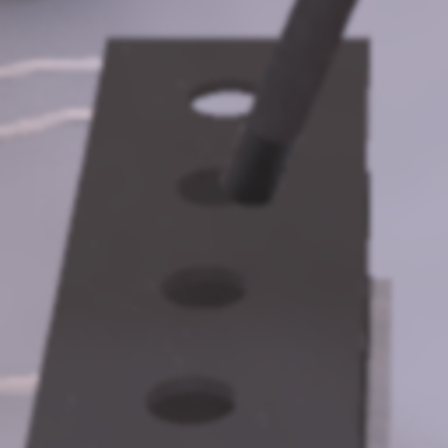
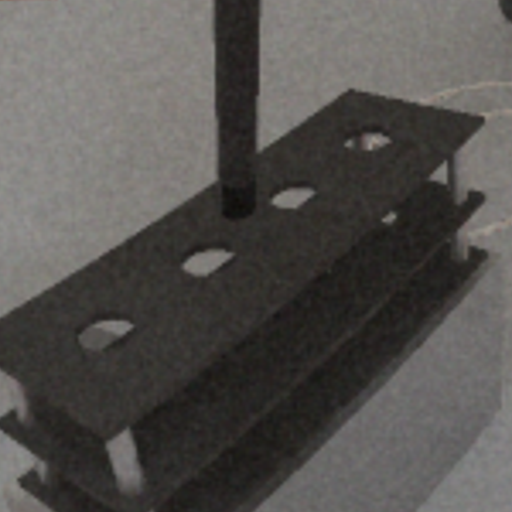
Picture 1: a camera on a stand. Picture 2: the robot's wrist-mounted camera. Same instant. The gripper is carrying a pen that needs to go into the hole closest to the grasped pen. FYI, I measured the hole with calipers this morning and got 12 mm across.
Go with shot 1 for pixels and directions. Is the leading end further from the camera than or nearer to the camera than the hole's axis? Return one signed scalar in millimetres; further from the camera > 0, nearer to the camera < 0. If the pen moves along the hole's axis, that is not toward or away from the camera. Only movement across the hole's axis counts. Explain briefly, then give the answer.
Shot 1: leading end at (245, 192), hole at (204, 287)
Shot 2: leading end at (236, 208), hole at (208, 258)
Let g be the gap along the axis, d the offset away from shot 1's camera, and s the offset to the right in shot 1
s ≈ 5.8 mm
In shot 1 it looks 12.6 mm out along the axis: 0.87 g + 0.49 d = 12.6
In shot 2 it looks 7.3 mm across the axis (right is positive): 0.7 d + 0.72 s = 7.3
Solving: g = 12.0 mm, d = 4.5 mm
Final answer: 4.5

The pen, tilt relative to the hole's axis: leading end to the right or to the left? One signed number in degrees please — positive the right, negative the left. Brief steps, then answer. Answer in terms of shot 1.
Leading end at (245, 192)
20 mm back along its center line: (291, 82)
If it were straight, that would be at (241, 56)
The difference has a component of 49.1 px to the right
At about 7.61 px/mm, that's 49.1 / 7.61 = 6.5 mm
Its top leans asin(6.5 / 20) = 19° that way, so its leading end points to the left
Final answer: -19

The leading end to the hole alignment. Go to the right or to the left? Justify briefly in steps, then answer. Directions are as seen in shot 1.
Leading end at (245, 192), hole at (204, 287)
Gap along the axis ≈ 11.9 mm
Pushed straight in, it lands at (247, 269)
Its miss has a component of 42.7 px to the right
Scale that way ≈ 7.33 px/mm
Offset = 42.7 / 7.33 = 5.8 mm
Final answer: left

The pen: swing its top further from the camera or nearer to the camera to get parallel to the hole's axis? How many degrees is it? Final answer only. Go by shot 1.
14° further
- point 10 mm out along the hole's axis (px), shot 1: (202, 221)
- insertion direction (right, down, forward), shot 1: [0.03, 0.86, 0.52]
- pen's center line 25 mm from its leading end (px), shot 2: (236, 131)
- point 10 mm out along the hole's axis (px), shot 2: (202, 219)
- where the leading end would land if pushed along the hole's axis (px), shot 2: (244, 254)

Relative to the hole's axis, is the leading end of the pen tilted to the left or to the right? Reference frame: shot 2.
left

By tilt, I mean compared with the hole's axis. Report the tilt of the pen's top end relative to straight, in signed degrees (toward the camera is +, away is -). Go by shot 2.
+23°
